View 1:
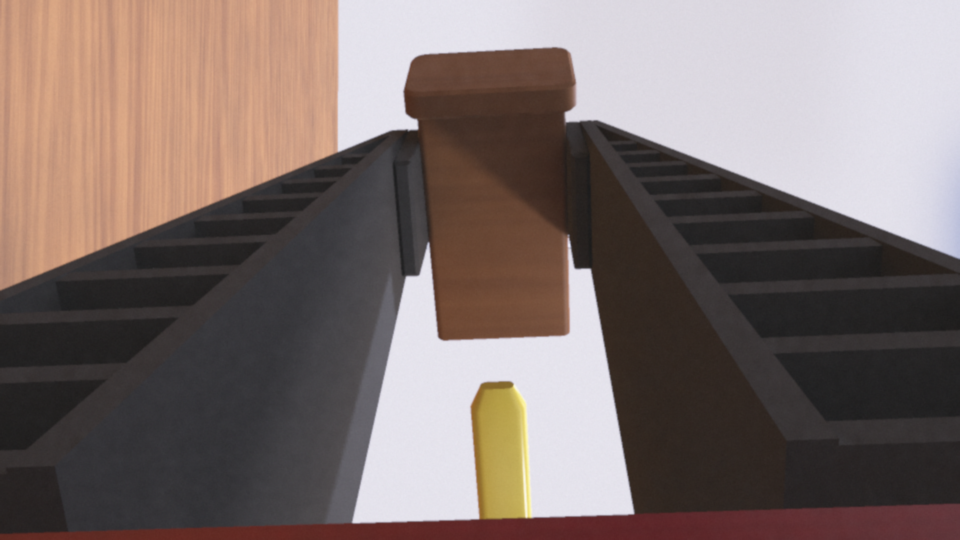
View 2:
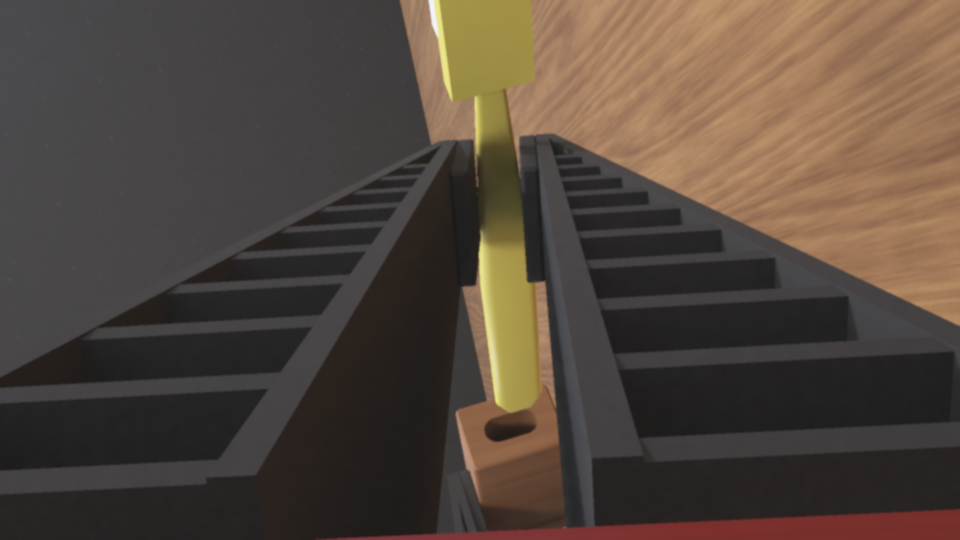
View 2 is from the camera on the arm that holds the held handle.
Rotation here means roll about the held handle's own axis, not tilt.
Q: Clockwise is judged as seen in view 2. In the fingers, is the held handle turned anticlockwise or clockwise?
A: anticlockwise
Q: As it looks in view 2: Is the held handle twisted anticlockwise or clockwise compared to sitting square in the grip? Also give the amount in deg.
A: 15 degrees anticlockwise
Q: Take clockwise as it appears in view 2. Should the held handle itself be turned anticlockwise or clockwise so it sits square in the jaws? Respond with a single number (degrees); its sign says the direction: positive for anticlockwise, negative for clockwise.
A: -15
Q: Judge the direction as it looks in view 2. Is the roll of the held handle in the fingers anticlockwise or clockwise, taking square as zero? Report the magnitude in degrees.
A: 15 degrees anticlockwise
